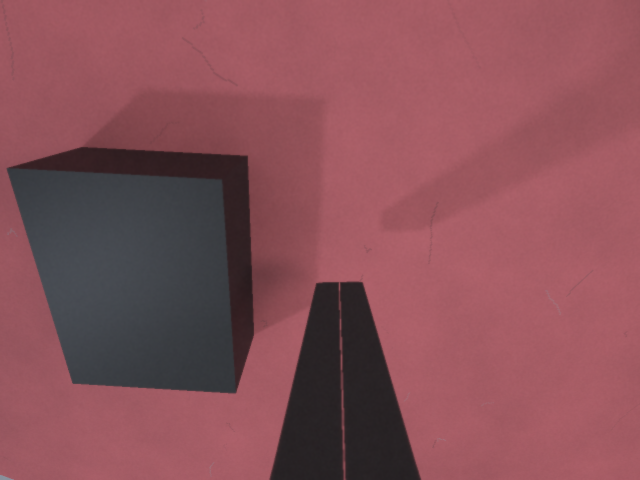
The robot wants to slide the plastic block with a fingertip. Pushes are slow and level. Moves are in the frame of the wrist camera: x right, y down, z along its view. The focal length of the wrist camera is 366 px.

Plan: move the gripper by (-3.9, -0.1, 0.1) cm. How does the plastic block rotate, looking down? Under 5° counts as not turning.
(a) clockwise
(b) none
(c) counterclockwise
b

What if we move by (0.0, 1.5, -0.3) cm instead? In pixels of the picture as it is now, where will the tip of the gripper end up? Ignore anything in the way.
(340, 345)
